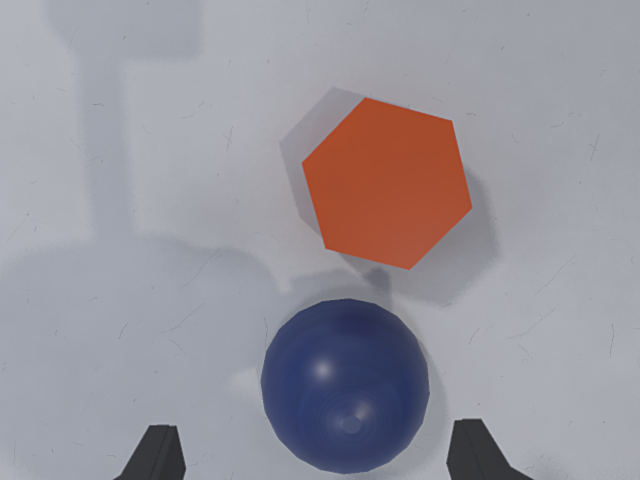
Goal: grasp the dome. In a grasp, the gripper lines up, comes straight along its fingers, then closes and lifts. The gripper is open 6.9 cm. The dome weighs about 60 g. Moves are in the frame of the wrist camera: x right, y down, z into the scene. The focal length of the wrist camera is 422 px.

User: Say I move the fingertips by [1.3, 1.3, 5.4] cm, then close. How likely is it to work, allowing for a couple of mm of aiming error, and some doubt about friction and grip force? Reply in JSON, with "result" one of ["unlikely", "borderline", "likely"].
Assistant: {"result": "borderline"}
